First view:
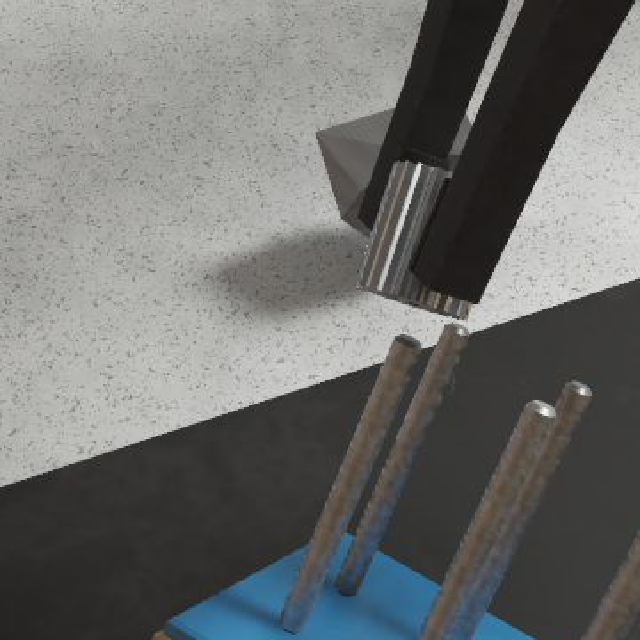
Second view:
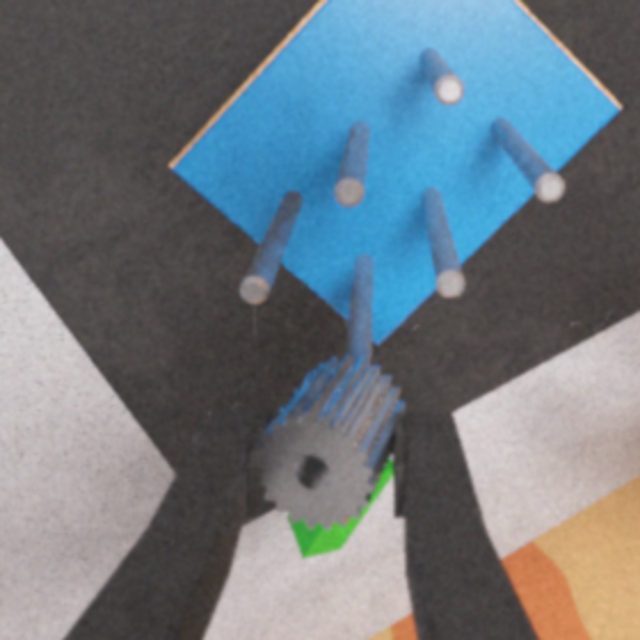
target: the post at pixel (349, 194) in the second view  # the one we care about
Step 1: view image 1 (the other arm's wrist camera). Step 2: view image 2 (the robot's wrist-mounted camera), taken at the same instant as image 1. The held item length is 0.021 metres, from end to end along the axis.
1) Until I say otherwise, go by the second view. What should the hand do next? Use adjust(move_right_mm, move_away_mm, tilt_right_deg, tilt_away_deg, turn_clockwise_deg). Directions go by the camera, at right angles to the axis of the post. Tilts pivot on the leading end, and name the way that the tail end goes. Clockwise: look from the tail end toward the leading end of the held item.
adjust(-4.7, -38.0, 15, 1, 0)
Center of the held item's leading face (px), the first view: (410, 303)
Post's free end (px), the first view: (581, 385)
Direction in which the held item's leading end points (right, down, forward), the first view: [-0.30, 0.94, 0.15]
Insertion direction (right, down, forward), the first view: [-0.34, 0.85, 0.40]
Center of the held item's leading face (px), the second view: (353, 406)
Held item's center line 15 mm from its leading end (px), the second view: (325, 452)
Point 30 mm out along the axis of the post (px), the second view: (338, 254)
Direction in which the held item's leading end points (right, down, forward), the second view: [0.23, -0.18, 0.96]
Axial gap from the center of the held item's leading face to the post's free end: 5.7 mm
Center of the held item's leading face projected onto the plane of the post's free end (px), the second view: (354, 389)
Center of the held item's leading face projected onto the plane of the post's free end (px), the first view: (397, 334)

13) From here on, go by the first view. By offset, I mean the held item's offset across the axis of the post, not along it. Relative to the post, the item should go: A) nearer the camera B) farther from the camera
B

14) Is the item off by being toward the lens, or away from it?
Toward the lens, 19.7 mm.
